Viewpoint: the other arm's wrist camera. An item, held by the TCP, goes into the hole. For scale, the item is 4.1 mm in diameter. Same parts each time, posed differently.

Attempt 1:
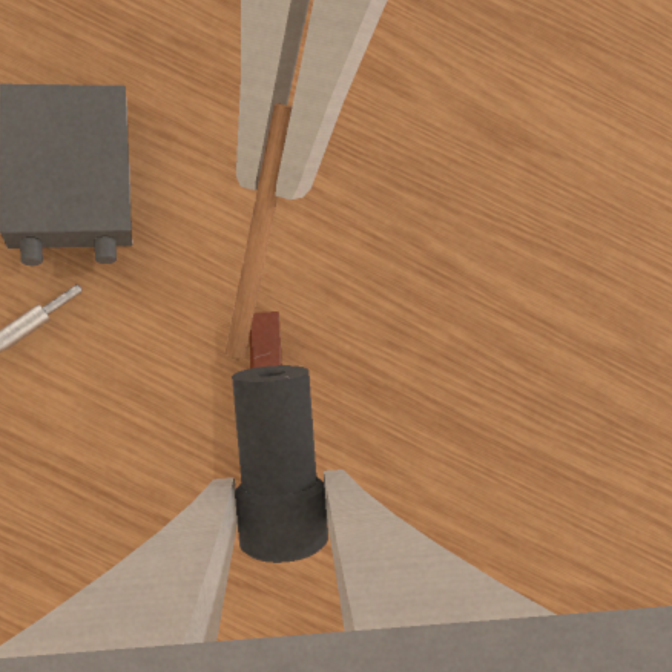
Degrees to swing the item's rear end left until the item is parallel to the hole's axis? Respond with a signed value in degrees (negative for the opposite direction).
16

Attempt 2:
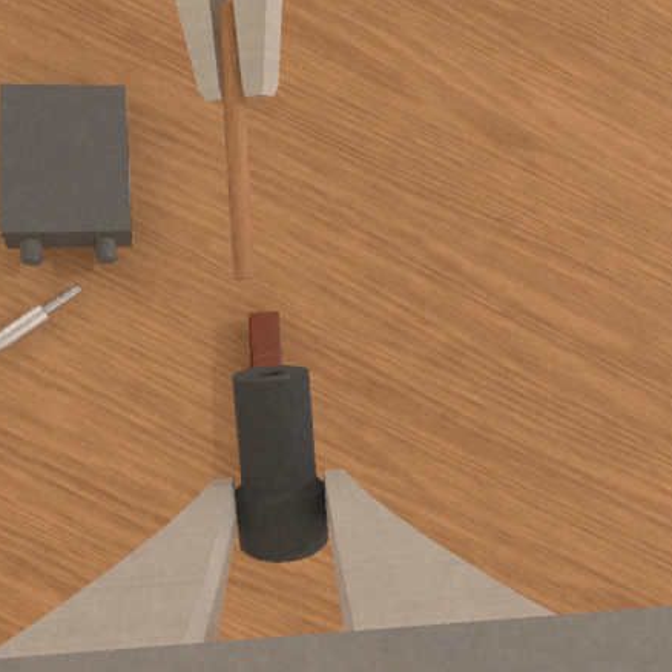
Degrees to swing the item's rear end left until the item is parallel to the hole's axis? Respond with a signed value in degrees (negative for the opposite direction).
2

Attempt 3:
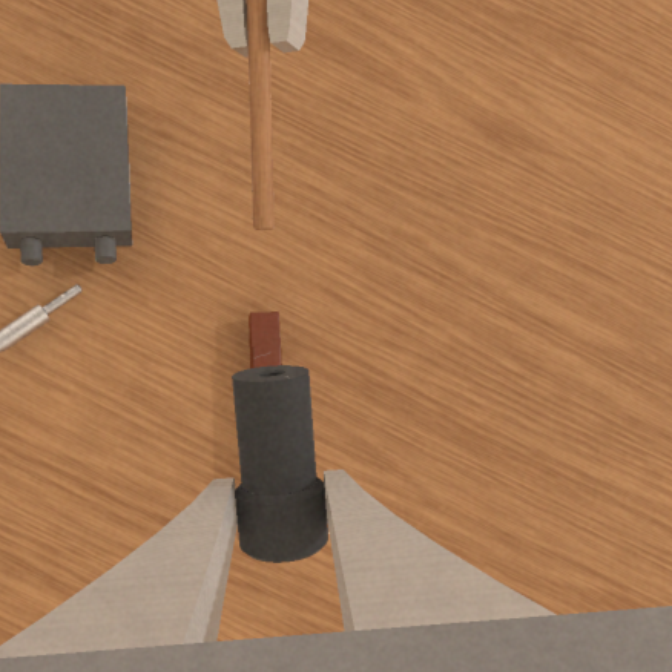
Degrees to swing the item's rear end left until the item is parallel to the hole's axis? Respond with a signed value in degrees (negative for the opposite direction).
3
